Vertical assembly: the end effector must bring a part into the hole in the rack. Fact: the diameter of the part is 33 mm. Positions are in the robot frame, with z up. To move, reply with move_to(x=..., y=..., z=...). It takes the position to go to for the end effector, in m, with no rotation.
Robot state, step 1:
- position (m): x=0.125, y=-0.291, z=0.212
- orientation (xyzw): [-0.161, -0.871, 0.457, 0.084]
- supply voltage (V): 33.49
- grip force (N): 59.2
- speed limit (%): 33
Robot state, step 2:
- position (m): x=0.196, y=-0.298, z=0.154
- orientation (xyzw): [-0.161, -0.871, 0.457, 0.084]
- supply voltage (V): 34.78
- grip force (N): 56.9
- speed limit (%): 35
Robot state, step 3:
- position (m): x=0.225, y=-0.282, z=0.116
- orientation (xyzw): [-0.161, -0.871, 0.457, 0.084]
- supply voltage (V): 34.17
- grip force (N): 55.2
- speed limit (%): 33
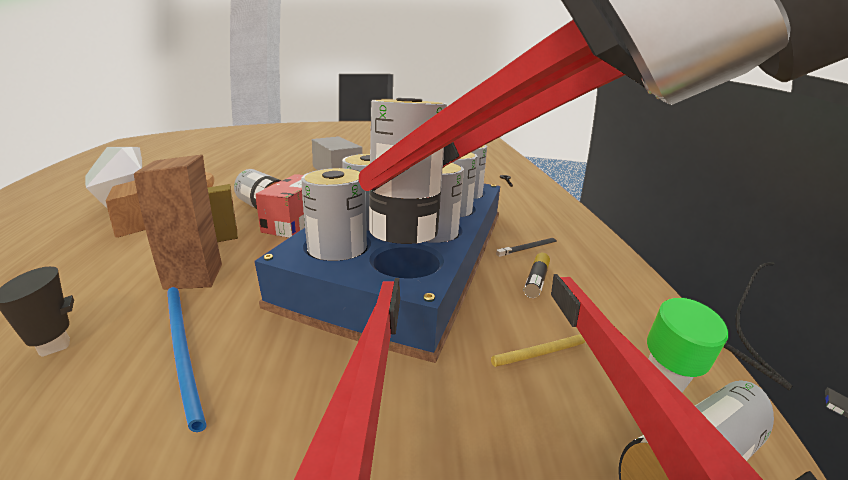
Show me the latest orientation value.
[-0.161, -0.871, 0.457, 0.084]
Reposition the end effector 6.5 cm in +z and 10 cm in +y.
move_to(x=0.225, y=-0.182, z=0.181)
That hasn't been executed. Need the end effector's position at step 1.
x=0.125, y=-0.291, z=0.212
